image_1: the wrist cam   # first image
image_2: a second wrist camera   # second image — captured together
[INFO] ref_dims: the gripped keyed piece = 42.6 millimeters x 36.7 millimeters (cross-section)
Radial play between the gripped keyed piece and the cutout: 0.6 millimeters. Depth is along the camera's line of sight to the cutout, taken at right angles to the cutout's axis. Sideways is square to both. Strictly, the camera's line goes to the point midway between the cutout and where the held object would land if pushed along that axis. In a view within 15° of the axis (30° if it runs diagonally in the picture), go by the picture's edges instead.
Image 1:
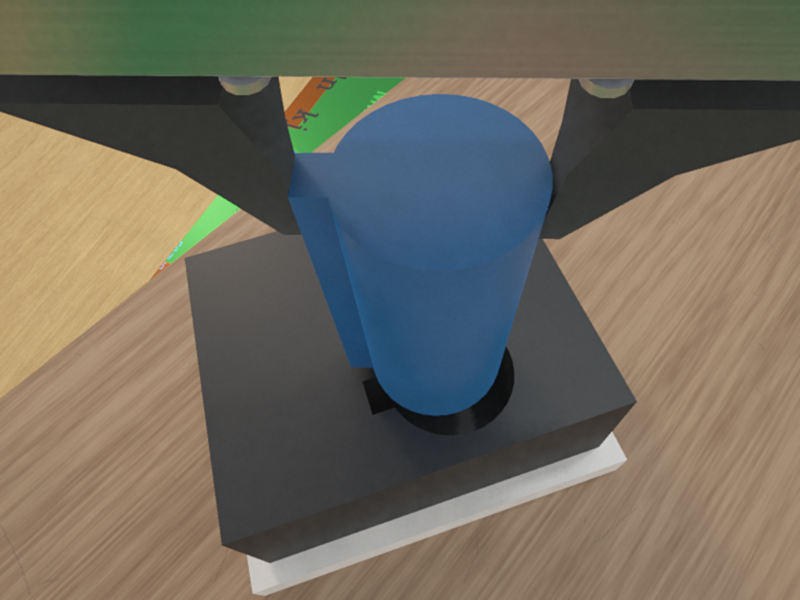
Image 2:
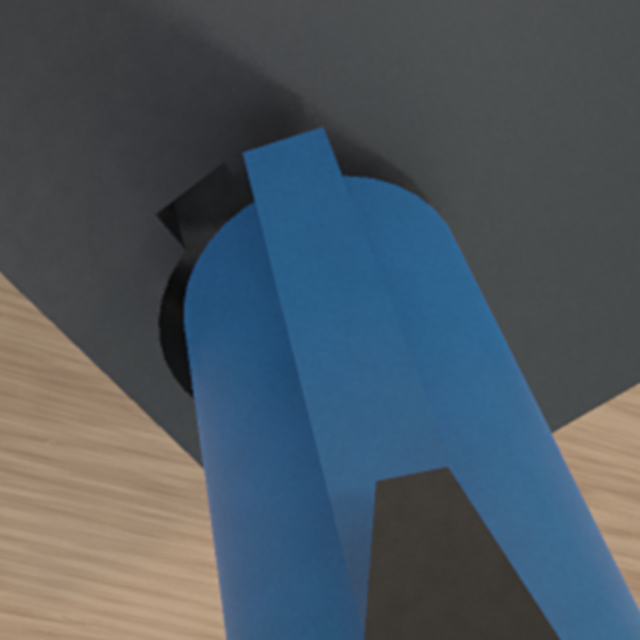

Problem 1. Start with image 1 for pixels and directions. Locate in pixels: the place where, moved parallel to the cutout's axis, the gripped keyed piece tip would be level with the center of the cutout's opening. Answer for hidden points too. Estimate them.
(435, 359)

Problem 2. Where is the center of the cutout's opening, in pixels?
(448, 371)

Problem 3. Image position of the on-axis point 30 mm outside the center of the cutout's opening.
(449, 322)

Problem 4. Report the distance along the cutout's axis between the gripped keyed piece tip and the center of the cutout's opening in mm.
4.8 mm

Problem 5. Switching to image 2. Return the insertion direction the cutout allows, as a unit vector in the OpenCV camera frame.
[-0.10, -0.67, 0.73]

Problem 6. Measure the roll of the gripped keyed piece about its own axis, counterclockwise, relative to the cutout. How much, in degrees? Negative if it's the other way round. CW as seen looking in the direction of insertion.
-20

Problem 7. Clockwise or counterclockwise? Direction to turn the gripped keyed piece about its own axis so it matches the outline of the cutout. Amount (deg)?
Counterclockwise, 20°

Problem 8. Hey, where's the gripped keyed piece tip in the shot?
(322, 305)

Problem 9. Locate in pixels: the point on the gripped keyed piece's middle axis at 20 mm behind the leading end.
(351, 401)

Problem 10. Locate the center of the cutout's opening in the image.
(294, 317)

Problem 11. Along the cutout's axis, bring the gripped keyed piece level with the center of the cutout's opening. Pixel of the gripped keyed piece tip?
(314, 286)

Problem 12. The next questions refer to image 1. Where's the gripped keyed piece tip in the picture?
(435, 352)

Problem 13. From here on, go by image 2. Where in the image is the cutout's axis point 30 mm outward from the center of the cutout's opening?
(346, 456)

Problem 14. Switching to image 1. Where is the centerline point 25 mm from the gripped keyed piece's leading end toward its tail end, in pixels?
(436, 314)

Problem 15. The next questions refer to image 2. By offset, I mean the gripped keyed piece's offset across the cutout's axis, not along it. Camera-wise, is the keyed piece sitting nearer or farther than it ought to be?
nearer

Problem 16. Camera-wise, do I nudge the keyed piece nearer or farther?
farther

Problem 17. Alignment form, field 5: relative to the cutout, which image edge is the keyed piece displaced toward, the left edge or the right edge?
Right edge

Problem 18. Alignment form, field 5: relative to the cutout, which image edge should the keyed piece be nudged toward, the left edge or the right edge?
Left edge

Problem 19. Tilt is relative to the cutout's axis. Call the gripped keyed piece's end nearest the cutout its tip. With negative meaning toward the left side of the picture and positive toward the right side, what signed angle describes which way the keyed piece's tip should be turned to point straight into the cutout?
-3°

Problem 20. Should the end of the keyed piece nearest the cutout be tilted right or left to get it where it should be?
left

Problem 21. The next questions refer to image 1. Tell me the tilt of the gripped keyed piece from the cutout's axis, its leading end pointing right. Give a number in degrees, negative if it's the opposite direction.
-1

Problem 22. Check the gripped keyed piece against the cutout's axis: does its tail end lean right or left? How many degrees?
Right, 1°
